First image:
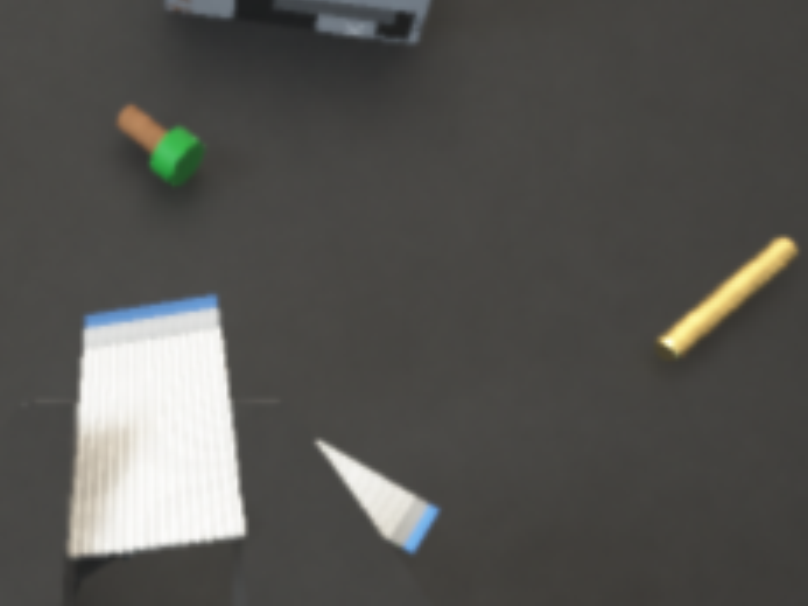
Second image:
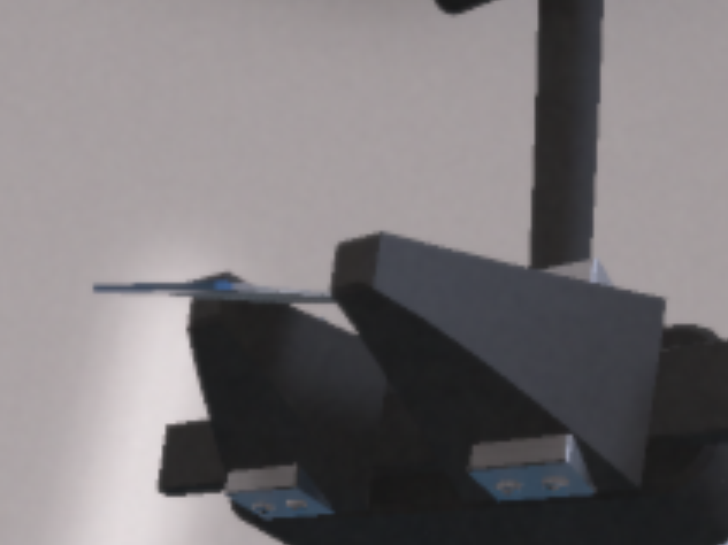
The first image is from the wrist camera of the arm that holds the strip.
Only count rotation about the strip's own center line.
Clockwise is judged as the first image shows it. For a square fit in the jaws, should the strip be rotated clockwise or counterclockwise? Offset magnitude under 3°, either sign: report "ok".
clockwise
